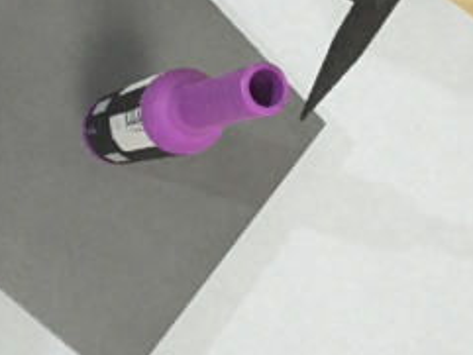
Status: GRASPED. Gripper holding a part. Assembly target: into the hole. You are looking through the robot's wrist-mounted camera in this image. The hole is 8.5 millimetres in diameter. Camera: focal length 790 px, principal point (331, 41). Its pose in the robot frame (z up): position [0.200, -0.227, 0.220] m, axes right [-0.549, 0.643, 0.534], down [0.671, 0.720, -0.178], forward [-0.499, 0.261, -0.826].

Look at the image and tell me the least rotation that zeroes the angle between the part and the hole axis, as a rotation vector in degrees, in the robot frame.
[-22, 0, 0]

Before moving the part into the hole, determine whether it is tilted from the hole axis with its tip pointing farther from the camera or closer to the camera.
farther

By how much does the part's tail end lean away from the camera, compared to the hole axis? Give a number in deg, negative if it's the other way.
-13

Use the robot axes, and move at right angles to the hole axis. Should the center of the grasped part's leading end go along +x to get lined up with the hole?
no

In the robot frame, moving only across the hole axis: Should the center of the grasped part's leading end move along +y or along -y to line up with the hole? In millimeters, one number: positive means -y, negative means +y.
8

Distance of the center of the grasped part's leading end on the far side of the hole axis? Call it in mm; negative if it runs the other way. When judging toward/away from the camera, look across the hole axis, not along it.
3

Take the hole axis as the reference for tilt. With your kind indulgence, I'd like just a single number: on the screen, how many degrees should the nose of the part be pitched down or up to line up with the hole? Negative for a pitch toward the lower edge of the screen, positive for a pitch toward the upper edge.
+18°

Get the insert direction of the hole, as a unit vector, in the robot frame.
[0.00, 0.00, -1.00]
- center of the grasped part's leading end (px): (301, 118)
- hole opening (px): (266, 87)
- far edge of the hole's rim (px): (282, 84)
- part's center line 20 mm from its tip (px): (325, 81)
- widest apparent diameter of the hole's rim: 39 px
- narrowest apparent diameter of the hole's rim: 34 px
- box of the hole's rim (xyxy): [248, 68, 283, 107]
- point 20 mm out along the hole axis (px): (314, 74)
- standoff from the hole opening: 7 mm
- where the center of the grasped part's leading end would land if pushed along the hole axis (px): (285, 121)
